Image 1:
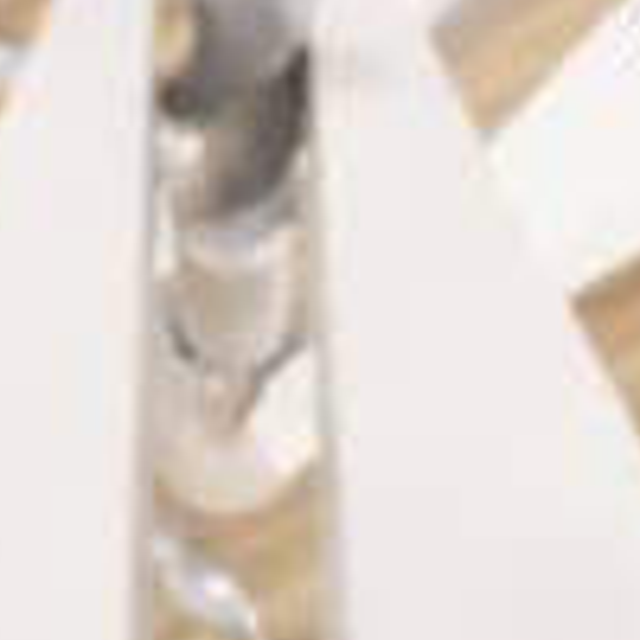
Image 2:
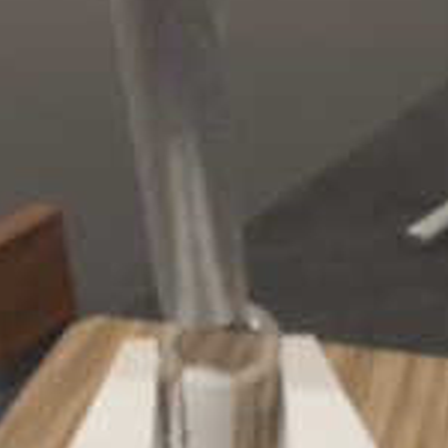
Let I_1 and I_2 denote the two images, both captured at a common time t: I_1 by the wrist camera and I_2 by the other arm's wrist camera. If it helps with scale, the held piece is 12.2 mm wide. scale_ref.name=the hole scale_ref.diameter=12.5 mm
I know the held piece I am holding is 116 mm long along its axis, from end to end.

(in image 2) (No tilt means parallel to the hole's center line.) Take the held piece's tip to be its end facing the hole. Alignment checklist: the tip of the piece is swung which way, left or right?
right
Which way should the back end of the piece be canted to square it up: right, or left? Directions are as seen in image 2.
It should be canted right.
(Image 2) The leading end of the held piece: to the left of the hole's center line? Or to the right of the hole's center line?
Left
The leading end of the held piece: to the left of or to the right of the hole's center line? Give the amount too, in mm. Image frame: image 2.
Left, 2.0 mm
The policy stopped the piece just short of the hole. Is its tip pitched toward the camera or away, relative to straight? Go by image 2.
Its tip is pitched toward the camera.
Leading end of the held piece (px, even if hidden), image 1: [234, 317]
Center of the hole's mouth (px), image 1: [225, 317]
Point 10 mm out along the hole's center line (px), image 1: [225, 290]
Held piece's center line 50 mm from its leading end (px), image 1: [232, 208]
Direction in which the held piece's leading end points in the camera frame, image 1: [0.02, 0.28, 0.96]
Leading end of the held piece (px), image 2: [205, 309]
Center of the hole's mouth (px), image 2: [219, 340]
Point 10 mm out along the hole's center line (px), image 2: [218, 288]
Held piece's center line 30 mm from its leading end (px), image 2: [180, 111]
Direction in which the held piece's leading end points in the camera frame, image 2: [0.10, 0.72, 0.69]
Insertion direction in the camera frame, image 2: [0.02, 0.66, 0.76]
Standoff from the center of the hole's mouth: 5.6 mm
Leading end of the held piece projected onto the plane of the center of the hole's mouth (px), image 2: [205, 337]
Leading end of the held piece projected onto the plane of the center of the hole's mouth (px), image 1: [234, 332]
